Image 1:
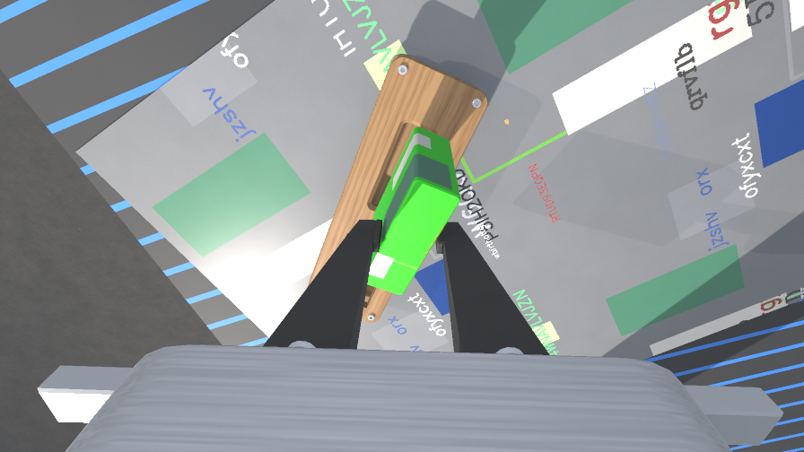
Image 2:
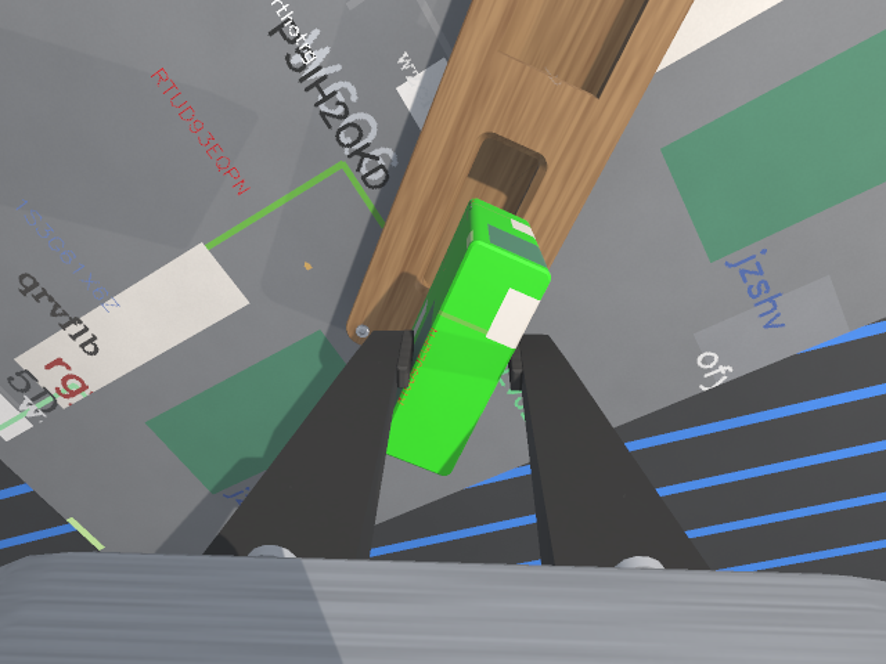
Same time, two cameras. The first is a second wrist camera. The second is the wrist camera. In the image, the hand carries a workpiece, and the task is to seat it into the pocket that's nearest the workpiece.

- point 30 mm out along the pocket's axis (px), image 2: [472, 269]
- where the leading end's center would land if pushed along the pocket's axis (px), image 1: [407, 158]
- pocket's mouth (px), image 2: [477, 228]
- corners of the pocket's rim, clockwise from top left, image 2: [485, 137], [542, 163], [470, 308], [419, 287]
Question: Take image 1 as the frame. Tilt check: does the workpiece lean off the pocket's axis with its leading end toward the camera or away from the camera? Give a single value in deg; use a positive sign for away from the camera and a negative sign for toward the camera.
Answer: -7
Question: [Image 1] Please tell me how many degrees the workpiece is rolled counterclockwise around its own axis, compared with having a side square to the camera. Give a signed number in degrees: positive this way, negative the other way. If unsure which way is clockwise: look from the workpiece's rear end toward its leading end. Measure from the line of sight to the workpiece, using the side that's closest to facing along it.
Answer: -23
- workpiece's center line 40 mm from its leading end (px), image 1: [408, 236]
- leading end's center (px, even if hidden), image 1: [409, 180]
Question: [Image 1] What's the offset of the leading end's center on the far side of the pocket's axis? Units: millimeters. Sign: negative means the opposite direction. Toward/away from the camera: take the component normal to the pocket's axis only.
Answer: -6.8
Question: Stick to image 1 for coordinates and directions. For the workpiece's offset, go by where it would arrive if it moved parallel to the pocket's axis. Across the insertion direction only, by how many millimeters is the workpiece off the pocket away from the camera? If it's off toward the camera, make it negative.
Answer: -6.8 mm
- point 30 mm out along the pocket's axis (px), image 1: [403, 196]
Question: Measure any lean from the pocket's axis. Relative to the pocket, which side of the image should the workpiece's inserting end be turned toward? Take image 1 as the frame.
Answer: Left
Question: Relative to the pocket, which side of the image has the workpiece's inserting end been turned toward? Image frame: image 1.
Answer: Right
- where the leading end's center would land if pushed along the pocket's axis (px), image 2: [467, 251]
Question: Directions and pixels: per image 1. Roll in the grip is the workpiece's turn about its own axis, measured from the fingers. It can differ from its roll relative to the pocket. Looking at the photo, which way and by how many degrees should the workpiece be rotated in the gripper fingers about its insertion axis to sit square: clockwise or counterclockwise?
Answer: counterclockwise, 23°
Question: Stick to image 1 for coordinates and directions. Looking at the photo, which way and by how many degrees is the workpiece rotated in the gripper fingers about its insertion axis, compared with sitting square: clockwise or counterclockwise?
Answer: clockwise, 23°
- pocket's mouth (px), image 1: [401, 172]
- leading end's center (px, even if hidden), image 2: [461, 294]
